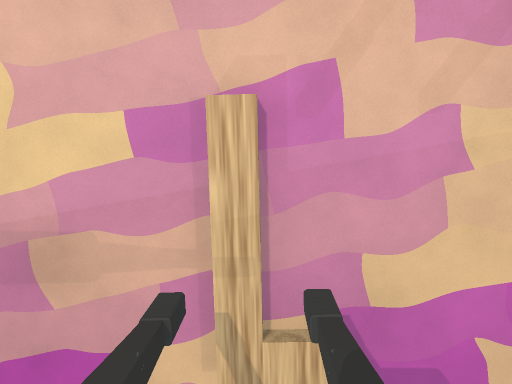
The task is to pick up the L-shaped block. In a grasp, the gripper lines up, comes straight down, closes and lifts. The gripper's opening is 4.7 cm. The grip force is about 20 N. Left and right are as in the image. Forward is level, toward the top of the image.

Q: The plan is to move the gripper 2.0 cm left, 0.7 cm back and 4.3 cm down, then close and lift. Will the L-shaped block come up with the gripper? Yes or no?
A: No

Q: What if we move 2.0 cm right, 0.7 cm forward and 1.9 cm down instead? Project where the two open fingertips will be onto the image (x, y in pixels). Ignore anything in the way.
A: [238, 269] and [343, 267]

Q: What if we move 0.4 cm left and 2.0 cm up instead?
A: [162, 329] and [298, 326]

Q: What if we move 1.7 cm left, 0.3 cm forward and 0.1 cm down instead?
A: [143, 295] and [260, 293]

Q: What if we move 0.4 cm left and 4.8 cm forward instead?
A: [173, 185] and [296, 181]
